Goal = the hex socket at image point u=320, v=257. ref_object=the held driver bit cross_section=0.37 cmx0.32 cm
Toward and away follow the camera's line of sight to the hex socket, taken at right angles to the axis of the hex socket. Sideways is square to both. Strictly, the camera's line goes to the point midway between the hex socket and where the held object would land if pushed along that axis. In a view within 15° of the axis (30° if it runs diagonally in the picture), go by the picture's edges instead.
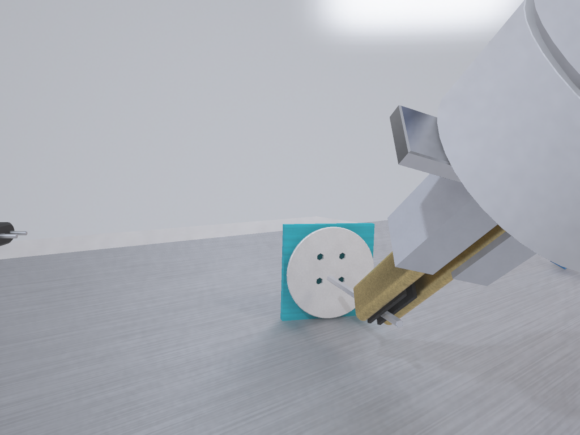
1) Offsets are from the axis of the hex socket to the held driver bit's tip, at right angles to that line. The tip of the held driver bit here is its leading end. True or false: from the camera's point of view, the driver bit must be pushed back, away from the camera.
False

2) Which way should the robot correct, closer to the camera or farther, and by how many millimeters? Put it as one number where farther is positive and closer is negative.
-7.0 mm

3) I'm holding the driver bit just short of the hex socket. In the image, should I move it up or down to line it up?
up

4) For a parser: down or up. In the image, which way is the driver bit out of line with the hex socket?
down

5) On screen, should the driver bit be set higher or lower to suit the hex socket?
higher
